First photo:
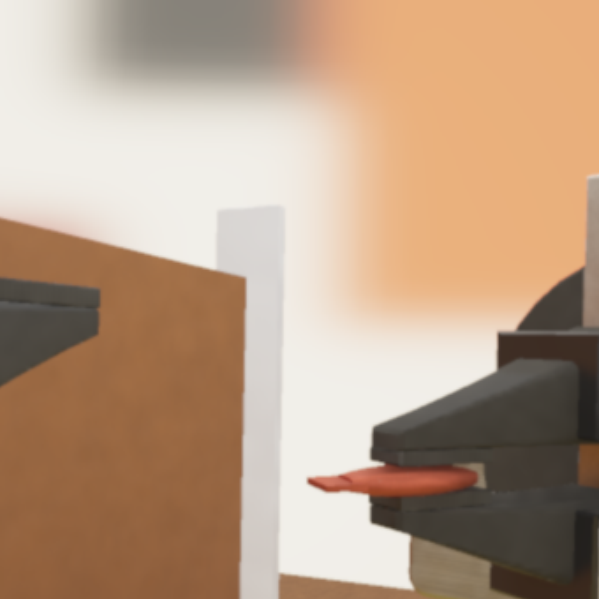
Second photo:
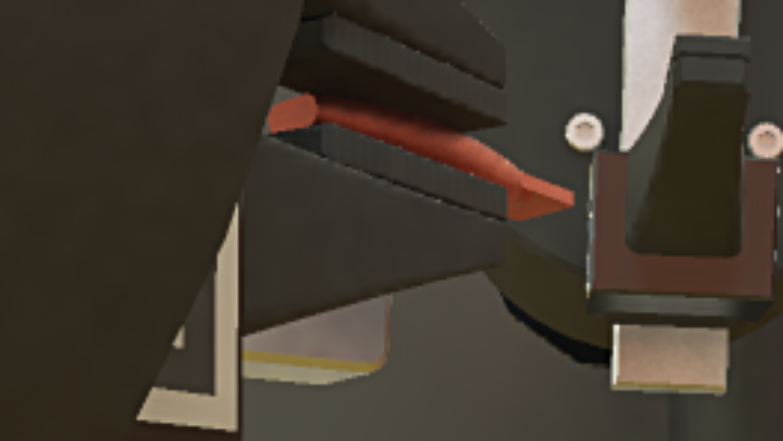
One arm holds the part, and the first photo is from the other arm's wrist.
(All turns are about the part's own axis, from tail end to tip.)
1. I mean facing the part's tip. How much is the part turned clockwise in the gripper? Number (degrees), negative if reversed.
7
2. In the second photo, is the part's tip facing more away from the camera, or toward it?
Away
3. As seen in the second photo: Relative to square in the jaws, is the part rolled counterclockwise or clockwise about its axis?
Counterclockwise
